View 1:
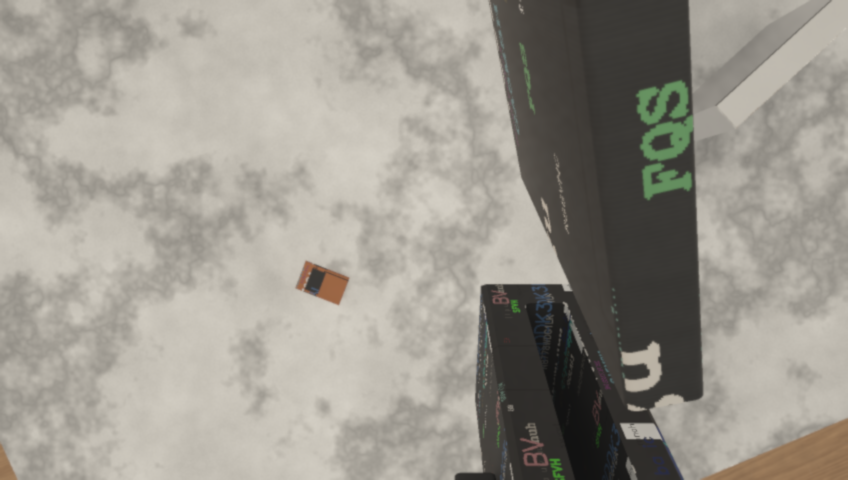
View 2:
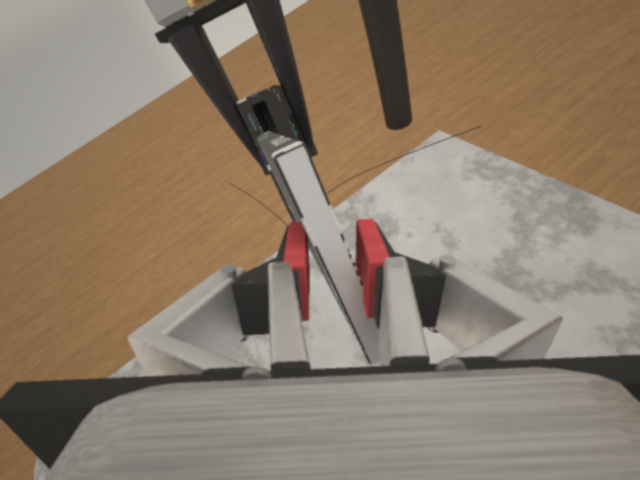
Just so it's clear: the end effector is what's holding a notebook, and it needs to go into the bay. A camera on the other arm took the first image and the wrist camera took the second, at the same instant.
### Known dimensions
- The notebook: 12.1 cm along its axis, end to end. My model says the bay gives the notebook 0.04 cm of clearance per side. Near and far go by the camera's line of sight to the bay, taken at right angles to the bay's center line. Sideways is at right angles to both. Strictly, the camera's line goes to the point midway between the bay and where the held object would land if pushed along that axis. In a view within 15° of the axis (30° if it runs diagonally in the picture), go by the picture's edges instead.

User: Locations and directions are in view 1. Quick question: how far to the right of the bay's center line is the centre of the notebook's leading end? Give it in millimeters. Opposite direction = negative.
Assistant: -6.8

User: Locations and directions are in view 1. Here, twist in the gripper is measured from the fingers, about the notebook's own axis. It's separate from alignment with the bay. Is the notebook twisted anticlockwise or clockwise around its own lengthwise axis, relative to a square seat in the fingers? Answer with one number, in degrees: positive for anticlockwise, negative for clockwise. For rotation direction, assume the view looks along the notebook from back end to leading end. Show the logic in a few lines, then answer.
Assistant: Across its leading end, its midline runs from [557, 253] to [604, 243]
Square in the fingers, that would run from [557, 249] to [605, 247]
So it's rolled about 20° anticlockwise
Answer: 20

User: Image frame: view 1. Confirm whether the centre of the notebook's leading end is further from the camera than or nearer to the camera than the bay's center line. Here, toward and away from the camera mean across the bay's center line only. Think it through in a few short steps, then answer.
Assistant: View 1: leading end at [580, 248], bay at [588, 429]
View 2: leading end at [291, 195], bay at [283, 162]
Let g be the gap along the axis, d the offset away from view 1's camera, and s the offset to the right in view 1
s ≈ -6.8 mm
In view 1 it looks 33.6 mm out along the axis: 0.73 g + 0.68 d + 0.03 s = 33.6
In view 2 it looks 18.2 mm out along the axis: 0.24 g + 0.84 d + 0.5 s = 18.2
Solving: g = 30.5 mm, d = 17.0 mm
Answer: further

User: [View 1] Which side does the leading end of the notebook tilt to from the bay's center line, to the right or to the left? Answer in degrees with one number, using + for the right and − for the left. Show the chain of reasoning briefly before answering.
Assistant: Leading end at [580, 248]
30 mm back along its center line: [559, 102]
If it were straight, that would be at [601, 97]
The difference has a component of 40.2 px to the left
At about 5.82 px/mm, that's 40.2 / 5.82 = 6.9 mm
Its back end leans asin(6.9 / 30) = 13° that way, so its leading end points to the right
Answer: 13
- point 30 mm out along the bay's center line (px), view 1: [611, 299]
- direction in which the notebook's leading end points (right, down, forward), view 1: [0.24, 0.87, 0.44]
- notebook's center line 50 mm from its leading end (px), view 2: [304, 215]
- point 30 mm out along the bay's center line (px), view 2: [279, 171]
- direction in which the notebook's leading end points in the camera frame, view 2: [-0.23, -0.35, 0.91]
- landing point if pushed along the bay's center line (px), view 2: [294, 183]
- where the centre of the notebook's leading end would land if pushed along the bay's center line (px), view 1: [564, 367]
